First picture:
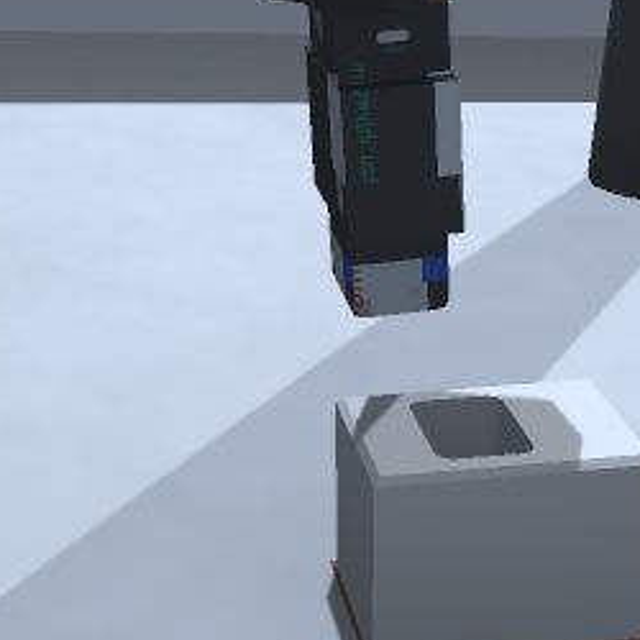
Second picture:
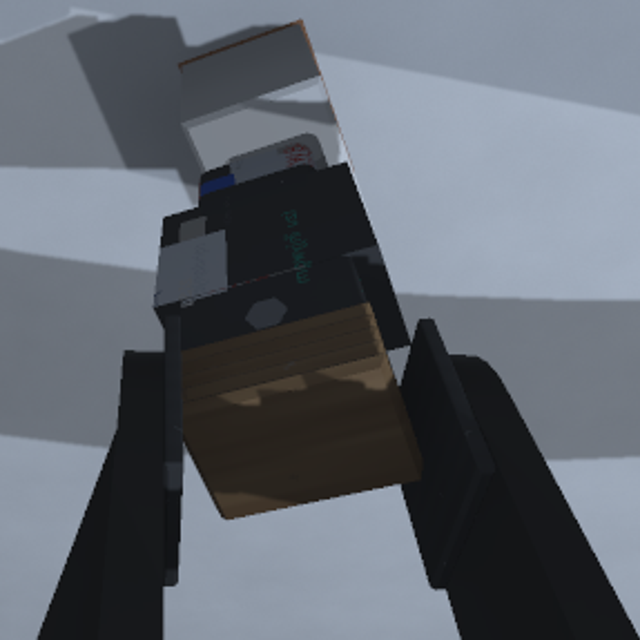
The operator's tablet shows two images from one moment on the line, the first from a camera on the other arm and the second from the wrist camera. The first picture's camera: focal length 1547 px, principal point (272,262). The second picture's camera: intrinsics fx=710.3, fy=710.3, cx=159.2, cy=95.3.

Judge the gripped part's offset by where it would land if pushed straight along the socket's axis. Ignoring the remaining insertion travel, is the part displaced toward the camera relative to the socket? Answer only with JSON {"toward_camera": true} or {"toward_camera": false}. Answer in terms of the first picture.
{"toward_camera": true}

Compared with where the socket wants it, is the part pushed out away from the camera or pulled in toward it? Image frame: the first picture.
Pulled in

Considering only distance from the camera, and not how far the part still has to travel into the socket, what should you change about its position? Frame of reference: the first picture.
Move it farther from the camera

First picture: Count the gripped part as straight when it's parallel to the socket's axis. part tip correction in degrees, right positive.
-3

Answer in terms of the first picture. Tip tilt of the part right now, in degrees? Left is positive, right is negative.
-3°

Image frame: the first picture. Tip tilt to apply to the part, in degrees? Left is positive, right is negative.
+3°

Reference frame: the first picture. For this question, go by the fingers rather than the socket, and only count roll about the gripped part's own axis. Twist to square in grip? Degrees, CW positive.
+22°

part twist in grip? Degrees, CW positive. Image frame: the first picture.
-22°

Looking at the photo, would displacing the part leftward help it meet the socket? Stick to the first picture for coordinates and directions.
No

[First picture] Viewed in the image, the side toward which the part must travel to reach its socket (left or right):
Right

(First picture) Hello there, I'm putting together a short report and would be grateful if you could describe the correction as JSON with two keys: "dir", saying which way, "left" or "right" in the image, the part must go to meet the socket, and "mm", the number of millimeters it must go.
{"dir": "right", "mm": 14.3}
